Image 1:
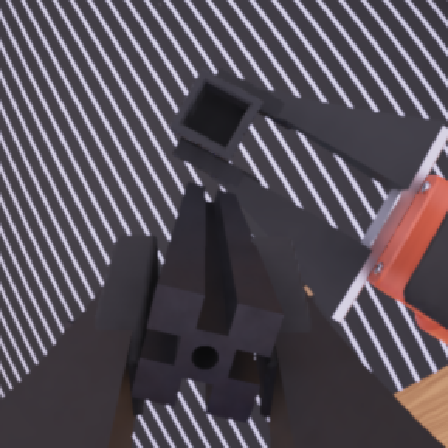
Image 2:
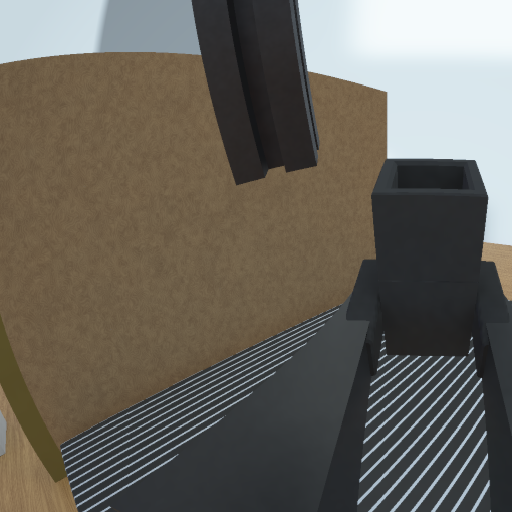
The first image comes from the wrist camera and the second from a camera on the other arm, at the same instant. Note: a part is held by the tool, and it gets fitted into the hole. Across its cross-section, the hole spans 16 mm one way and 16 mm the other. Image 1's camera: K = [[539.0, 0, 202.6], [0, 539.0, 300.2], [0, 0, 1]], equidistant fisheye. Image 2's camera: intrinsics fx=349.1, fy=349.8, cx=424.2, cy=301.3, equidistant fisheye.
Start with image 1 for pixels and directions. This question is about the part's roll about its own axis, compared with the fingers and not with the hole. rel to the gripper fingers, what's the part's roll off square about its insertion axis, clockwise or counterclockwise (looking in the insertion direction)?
clockwise

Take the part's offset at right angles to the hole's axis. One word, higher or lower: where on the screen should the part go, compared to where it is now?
higher

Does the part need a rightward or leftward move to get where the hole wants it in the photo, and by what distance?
Rightward, 3 mm

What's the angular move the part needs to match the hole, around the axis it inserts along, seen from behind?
14.3 degrees clockwise

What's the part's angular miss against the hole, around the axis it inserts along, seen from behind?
14.3 degrees counterclockwise

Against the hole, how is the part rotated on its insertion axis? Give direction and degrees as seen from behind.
Anticlockwise 14.3°

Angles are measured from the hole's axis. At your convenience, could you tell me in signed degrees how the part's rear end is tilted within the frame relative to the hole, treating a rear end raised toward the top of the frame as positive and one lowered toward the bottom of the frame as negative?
-4.0°

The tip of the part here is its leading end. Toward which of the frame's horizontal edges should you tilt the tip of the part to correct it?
Toward the bottom edge
